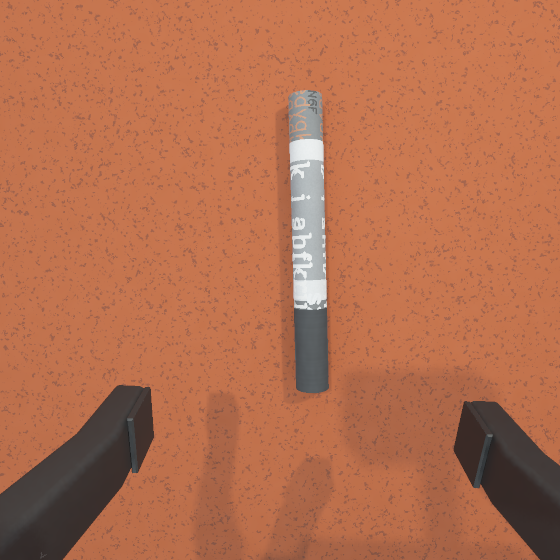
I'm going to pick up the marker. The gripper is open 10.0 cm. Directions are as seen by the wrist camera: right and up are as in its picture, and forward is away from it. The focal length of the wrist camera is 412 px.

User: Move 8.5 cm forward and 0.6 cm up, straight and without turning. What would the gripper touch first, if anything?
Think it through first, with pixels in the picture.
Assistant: Path of the gripper's tip: (305, 418) to (296, 354)
Height above the table: 7.6 cm to -0.9 cm
After 7.5 cm, a finger hits the table at (400, 380).
Answer: The table

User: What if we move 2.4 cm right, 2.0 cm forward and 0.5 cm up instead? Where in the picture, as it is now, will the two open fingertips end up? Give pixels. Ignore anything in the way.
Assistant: (231, 381) and (497, 393)

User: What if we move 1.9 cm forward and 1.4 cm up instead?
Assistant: (168, 359) and (436, 371)

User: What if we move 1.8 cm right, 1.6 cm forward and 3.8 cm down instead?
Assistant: (215, 501) and (488, 513)

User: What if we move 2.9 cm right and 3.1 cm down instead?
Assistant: (240, 507) and (545, 521)
